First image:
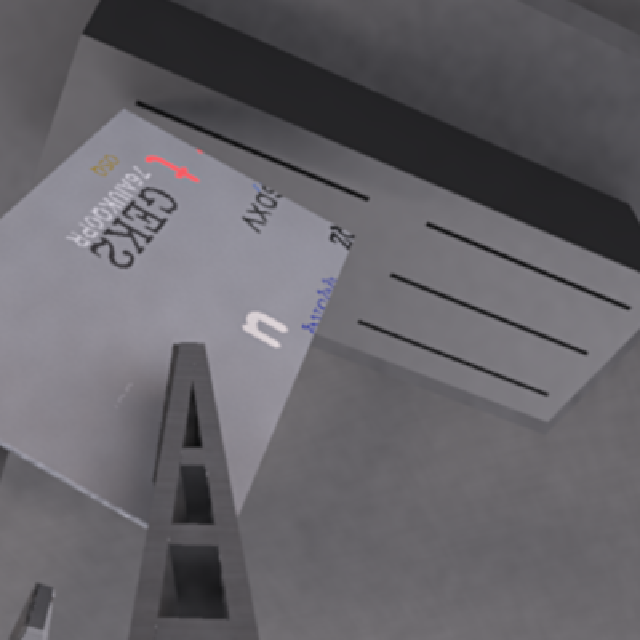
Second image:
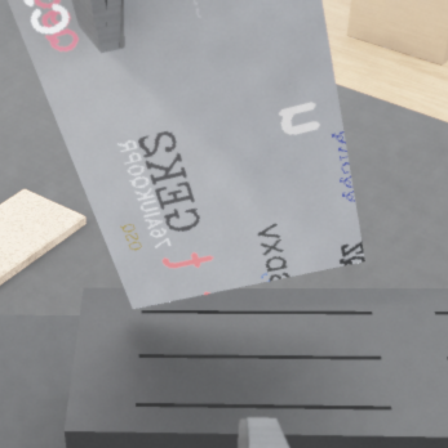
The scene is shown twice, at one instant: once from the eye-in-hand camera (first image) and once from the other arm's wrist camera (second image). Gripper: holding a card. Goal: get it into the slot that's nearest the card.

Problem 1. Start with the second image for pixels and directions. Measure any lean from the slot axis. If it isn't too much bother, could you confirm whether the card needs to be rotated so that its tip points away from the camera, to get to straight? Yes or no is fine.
No

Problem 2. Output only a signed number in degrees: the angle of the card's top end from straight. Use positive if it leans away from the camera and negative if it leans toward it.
-4

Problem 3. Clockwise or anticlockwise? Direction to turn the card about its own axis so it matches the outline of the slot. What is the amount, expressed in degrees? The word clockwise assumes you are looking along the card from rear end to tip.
Clockwise, 1°

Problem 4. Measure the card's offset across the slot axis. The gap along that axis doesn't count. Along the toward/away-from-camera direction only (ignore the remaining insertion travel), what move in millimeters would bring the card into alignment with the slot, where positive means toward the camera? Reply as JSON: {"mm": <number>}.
{"mm": -1.5}

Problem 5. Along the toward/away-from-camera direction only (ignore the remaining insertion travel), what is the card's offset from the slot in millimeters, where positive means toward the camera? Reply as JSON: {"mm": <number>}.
{"mm": 1.5}

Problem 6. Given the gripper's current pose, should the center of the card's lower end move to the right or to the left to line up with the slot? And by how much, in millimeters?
Right, 2.8 mm

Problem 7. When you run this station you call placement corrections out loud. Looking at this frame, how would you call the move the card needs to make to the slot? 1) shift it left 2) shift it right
2

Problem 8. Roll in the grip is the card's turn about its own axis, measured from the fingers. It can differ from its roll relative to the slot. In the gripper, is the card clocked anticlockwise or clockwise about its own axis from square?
Clockwise
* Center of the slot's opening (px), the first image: (255, 152)
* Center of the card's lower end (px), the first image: (238, 173)
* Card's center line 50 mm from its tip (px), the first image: (142, 306)
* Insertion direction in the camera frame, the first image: [0.08, -0.61, 0.79]
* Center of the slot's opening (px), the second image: (255, 312)
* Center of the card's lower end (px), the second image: (245, 285)
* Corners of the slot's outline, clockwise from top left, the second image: (145, 310), (367, 311), (367, 314), (145, 313)
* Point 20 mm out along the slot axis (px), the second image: (260, 244)
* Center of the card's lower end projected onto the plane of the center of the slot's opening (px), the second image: (243, 315)
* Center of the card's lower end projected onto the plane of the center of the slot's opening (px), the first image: (240, 151)

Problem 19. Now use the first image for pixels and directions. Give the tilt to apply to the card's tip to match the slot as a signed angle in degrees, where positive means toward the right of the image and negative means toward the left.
-15°
